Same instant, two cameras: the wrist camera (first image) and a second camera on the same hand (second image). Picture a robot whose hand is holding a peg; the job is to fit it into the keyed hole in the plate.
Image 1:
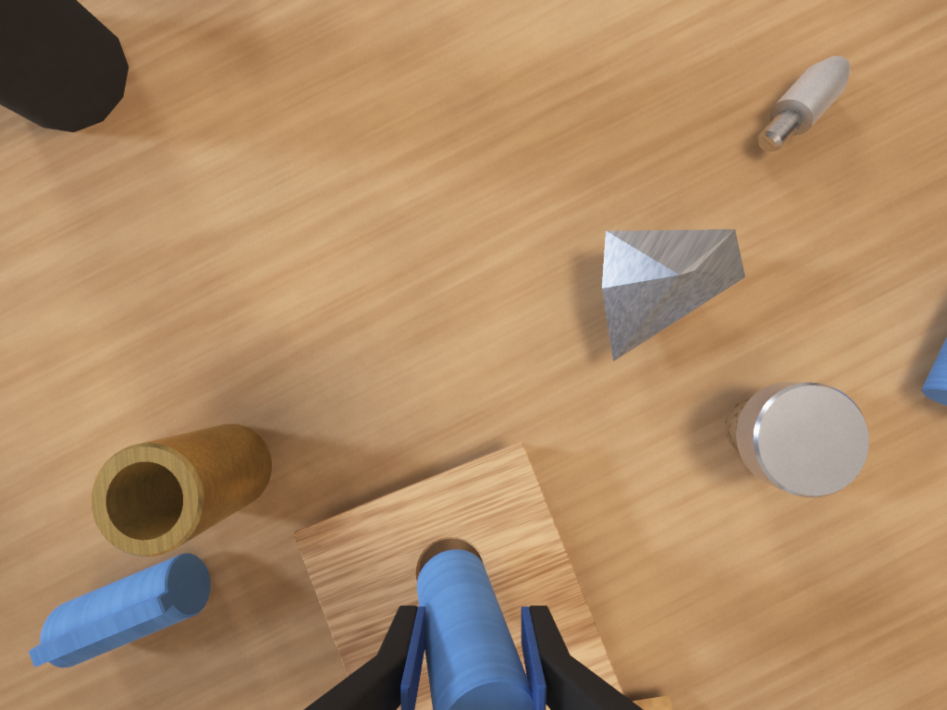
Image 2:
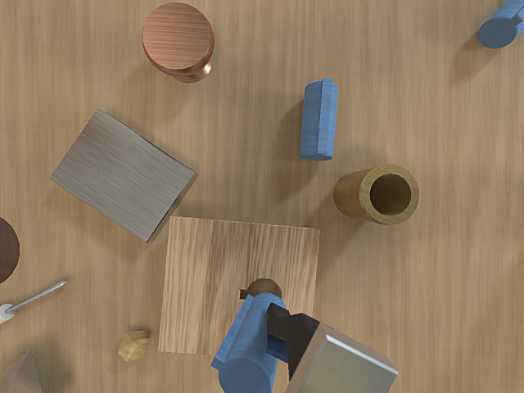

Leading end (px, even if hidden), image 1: (451, 580)
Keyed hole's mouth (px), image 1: (451, 573)
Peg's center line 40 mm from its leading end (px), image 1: (479, 690)
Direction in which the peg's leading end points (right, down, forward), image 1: [-0.21, -0.14, 0.97]
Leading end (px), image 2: (268, 310)
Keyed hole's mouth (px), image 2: (263, 297)
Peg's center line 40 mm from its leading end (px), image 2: (250, 364)
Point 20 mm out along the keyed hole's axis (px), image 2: (264, 312)
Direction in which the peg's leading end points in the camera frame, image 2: [0.22, -0.12, 0.97]
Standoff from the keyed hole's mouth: 12.8 mm
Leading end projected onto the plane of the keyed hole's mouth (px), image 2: (267, 300)
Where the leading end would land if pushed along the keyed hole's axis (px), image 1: (454, 563)
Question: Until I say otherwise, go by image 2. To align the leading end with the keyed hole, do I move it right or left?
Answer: Left
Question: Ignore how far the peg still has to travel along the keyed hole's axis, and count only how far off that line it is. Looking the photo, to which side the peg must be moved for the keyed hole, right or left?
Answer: Left
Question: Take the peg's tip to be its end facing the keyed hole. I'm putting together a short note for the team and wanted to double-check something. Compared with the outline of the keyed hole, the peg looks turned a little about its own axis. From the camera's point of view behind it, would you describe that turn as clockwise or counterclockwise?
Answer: Clockwise
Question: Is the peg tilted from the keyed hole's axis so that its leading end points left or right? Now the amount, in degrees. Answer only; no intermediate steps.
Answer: Right, 15.1°
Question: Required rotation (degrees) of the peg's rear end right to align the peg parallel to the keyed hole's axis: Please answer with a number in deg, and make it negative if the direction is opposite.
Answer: 15.1
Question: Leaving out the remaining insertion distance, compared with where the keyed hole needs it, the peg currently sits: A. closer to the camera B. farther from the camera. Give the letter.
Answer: B
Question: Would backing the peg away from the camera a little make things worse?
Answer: Yes
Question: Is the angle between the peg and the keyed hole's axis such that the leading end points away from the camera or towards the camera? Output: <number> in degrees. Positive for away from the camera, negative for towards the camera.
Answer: -5.8
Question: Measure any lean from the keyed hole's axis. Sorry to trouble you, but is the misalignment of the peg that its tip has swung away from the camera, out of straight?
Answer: No
